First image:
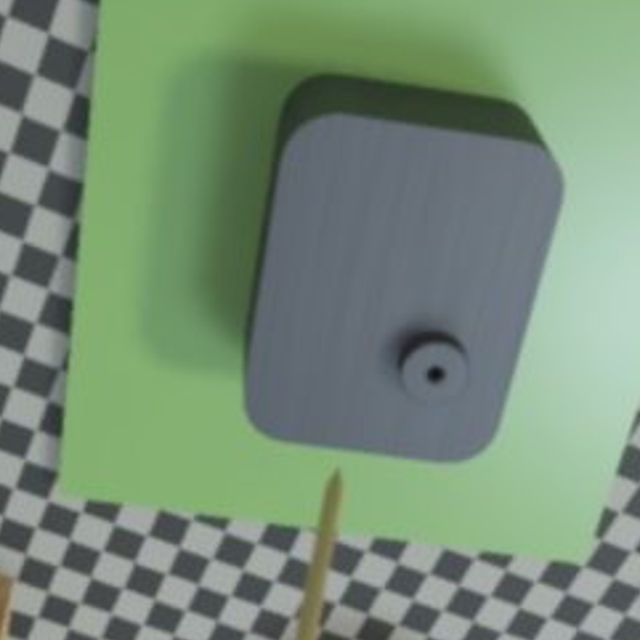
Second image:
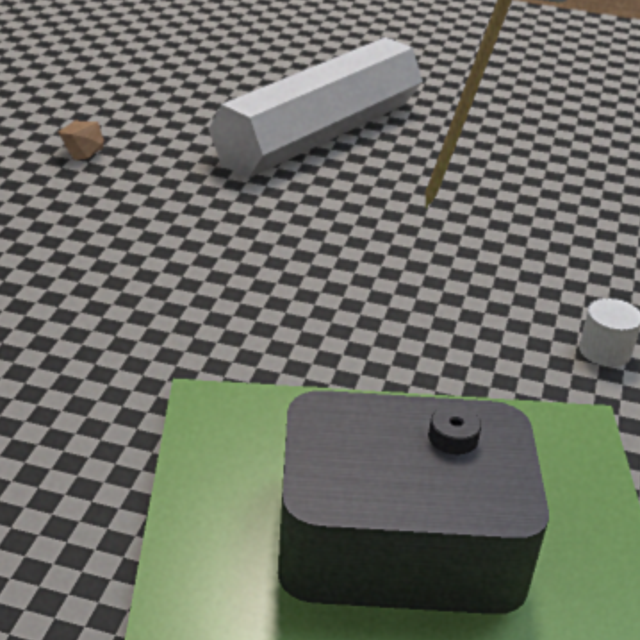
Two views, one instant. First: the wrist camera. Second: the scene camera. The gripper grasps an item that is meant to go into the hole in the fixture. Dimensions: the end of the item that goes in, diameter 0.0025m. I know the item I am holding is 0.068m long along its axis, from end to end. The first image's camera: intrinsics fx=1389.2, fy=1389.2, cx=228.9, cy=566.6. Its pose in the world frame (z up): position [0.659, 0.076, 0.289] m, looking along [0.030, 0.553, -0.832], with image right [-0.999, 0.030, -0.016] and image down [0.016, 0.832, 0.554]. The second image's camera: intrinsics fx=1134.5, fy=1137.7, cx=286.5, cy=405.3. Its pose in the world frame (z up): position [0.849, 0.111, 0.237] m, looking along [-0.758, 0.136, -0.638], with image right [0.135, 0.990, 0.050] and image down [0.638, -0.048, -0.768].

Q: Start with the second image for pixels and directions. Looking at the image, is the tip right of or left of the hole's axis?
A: left
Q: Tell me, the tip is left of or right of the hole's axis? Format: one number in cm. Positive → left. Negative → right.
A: 1.53
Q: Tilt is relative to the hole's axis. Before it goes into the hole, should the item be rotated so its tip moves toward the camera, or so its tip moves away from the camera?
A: It should be rotated so its tip moves toward the camera.
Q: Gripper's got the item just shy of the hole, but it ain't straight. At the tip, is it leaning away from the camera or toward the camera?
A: Away
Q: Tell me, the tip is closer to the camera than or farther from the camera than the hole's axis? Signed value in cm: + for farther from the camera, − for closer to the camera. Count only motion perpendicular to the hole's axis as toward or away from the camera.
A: -3.00
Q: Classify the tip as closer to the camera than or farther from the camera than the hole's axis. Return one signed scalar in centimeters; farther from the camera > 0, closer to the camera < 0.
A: -3.00
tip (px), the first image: x=338, y=469
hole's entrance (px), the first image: x=435, y=375
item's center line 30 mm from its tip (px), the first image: x=309, y=615
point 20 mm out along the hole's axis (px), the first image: x=446, y=422
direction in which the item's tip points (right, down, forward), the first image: [0.18, -0.66, 0.73]
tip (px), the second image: x=425, y=207
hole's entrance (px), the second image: x=456, y=421
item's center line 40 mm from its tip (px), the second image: x=491, y=34
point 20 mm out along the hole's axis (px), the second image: x=467, y=362
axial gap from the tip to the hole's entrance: 7.93 cm
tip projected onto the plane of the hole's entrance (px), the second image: x=385, y=486
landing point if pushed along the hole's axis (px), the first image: x=317, y=259
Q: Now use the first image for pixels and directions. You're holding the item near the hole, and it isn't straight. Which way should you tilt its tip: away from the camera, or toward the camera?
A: away
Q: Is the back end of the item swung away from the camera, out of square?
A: Yes
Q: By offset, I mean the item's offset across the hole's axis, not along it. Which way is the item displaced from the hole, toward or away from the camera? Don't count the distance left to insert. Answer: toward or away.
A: toward
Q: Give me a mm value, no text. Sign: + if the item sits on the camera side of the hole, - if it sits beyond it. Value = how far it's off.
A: 28.4
